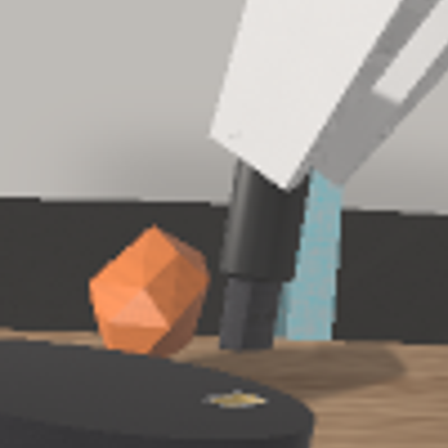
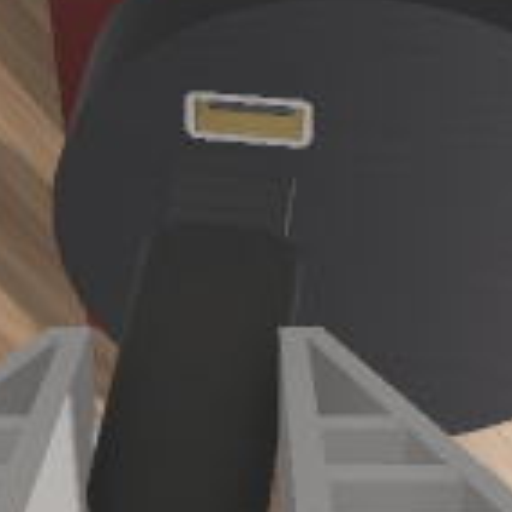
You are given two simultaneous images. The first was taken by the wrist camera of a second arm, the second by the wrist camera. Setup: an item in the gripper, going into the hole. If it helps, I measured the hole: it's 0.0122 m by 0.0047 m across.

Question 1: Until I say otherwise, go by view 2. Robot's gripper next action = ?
It's lined up and straight, so slide it straight in.
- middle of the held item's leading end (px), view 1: [245, 348]
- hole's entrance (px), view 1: [236, 400]
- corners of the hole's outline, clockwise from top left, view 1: [207, 400], [240, 393], [264, 400], [232, 406]
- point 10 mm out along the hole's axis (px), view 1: [246, 341]
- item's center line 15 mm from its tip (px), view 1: [259, 260]
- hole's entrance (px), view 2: [248, 119]
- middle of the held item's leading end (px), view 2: [238, 174]
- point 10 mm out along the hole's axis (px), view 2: [237, 181]
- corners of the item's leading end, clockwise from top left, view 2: [181, 153], [294, 163], [293, 195], [183, 185]
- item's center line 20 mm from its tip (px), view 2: [212, 313]
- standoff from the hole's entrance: 8.8 mm
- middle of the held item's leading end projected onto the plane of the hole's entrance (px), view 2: [248, 119]
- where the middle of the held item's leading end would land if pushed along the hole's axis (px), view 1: [236, 400]
